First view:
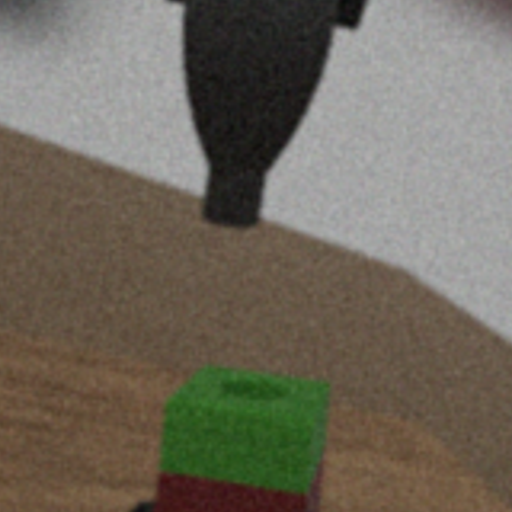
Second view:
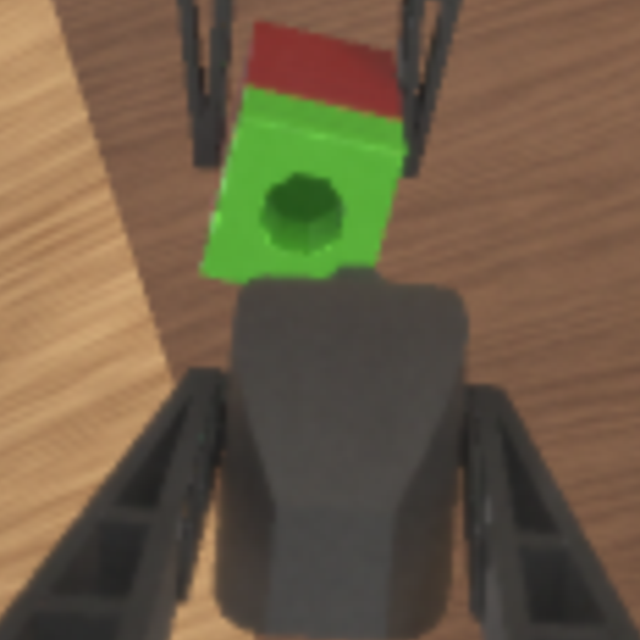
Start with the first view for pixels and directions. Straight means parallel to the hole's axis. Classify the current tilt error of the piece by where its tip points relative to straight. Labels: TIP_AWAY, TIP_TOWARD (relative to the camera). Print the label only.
TIP_AWAY

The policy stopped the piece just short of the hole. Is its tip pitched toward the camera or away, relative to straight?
Its tip is pitched away from the camera.

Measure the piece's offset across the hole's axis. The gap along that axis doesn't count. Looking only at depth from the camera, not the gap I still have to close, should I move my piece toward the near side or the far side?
Toward the far side.

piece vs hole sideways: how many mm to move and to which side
6.2 mm, right

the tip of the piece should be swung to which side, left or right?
right
